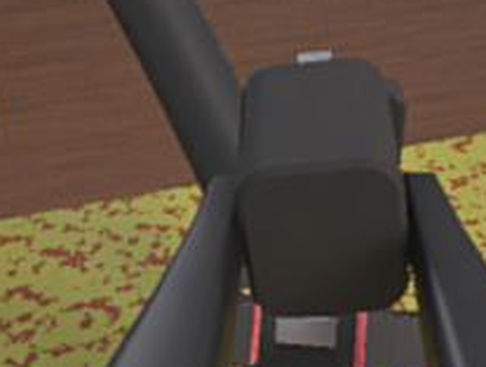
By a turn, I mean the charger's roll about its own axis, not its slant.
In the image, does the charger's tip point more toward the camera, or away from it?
away
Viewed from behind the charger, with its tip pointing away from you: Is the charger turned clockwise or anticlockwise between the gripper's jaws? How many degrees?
5 degrees anticlockwise
